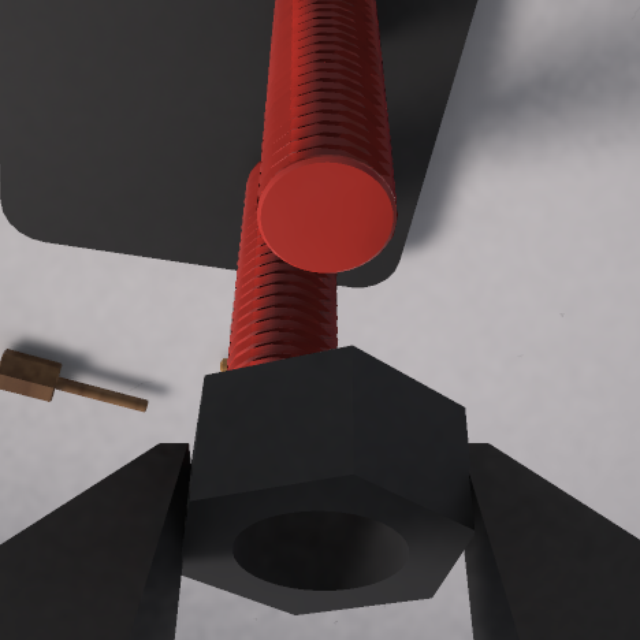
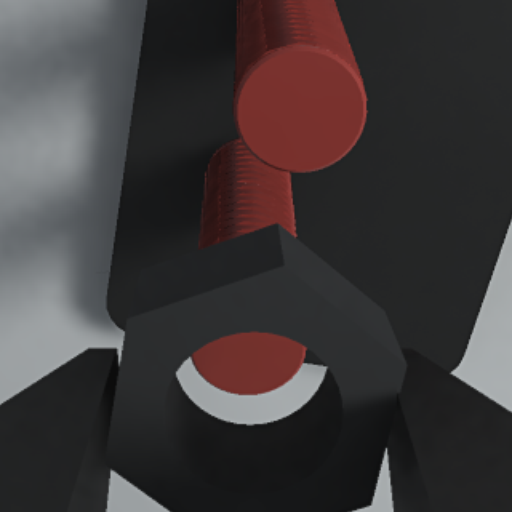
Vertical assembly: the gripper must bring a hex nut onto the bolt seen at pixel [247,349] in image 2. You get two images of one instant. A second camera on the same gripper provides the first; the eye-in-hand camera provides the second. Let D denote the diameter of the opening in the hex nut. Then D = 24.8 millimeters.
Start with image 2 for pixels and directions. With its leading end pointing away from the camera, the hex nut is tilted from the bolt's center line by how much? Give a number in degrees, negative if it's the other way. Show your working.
Leading end at (250, 354)
20 mm back along its center line: (253, 414)
If it were straight, that would be at (250, 435)
The difference has a component of 19.9 px closer to the camera
At about 5.76 px/mm, that's 19.9 / 5.76 = 3.5 mm
Its back end leans asin(3.5 / 20) = 10° that way, so its leading end points farther from the camera
Answer: 10

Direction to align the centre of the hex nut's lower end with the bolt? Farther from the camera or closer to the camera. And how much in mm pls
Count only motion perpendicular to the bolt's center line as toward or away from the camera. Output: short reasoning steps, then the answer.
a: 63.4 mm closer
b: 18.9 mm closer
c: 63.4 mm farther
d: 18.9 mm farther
Image 2: leading end at (250, 354), bolt at (247, 349)
Image 1: leading end at (323, 431), bolt at (326, 219)
Let g be the gap along the axis, d the offset away from image 2's camera, and s the offset to the right in image 2
s ≈ 0.6 mm
In image 2 it looks 0.8 mm out along the axis: 0.56 g + 0.83 d = 0.8
In image 1 it looks 32.3 mm out along the axis: 0.57 g - 0.82 d - 0.01 s = 32.3
Solving: g = 29.5 mm, d = -18.9 mm
Answer: d

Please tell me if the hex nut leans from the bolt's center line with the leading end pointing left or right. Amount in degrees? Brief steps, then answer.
Leading end at (250, 354)
20 mm back along its center line: (253, 414)
If it were straight, that would be at (250, 435)
The difference has a component of 2.4 px right
At about 7.19 px/mm, that's 2.4 / 7.19 = 0.3 mm
Its back end leans asin(0.3 / 20) = 1° that way, so its leading end points left
Answer: Left, 1°
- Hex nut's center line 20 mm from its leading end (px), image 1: (320, 551)
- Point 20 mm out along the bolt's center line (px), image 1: (327, 296)
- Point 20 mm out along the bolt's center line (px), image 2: (247, 412)
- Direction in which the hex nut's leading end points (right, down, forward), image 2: [-0.02, -0.29, 0.96]
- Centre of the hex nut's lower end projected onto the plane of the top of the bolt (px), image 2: (250, 264)
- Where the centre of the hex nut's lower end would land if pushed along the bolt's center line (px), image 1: (323, 308)
